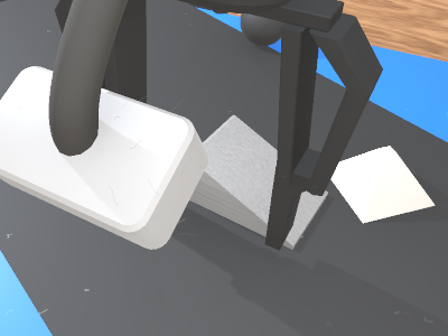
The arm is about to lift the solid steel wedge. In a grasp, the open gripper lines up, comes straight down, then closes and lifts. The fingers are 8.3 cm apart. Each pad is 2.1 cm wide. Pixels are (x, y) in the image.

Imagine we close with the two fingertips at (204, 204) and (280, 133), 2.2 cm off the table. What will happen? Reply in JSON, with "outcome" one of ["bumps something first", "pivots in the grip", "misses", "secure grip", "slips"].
{"outcome": "secure grip"}
